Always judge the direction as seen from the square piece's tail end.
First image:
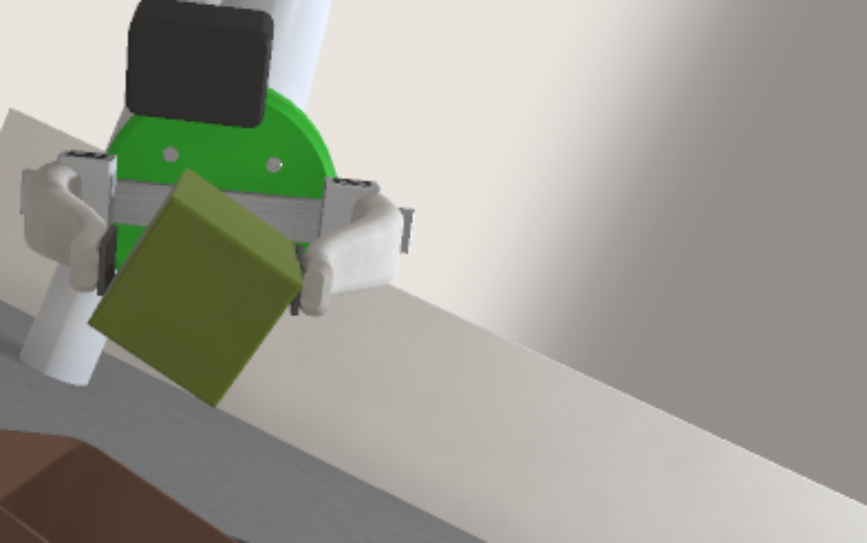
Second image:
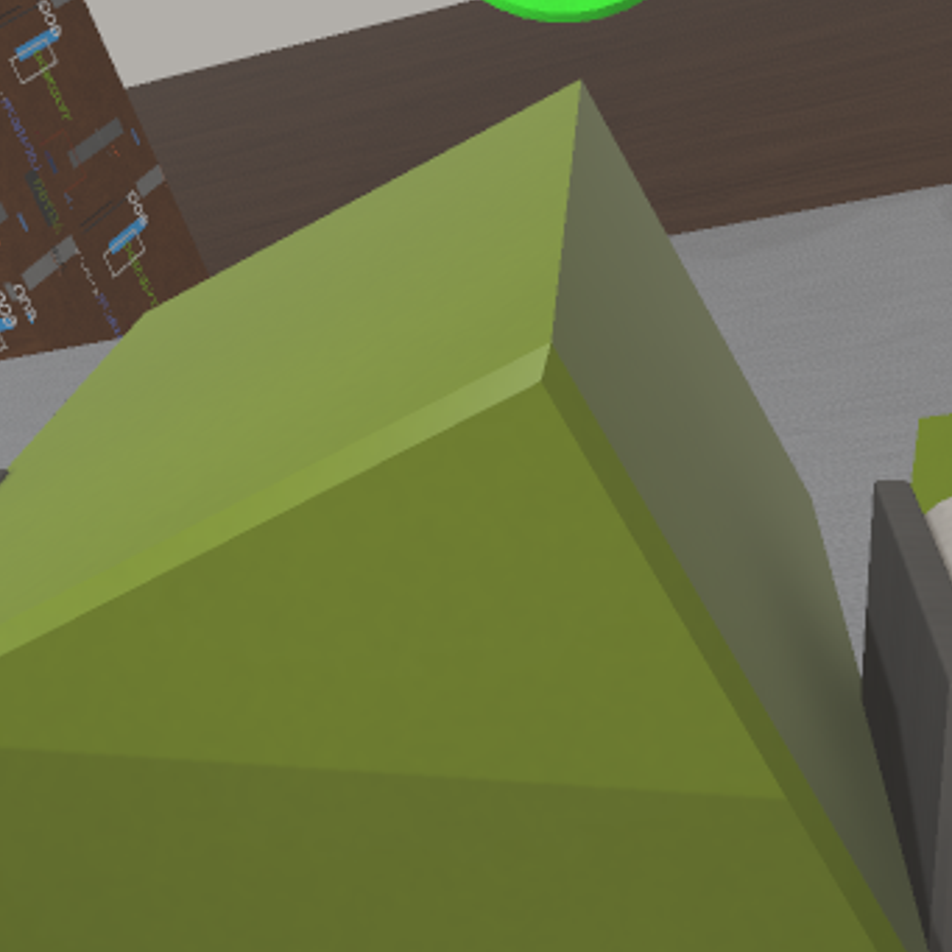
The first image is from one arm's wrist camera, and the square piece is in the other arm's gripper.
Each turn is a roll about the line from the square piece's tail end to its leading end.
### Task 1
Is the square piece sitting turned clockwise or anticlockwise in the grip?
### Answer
anticlockwise
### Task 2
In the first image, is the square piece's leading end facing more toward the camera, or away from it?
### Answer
toward
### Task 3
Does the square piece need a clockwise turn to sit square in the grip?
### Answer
yes
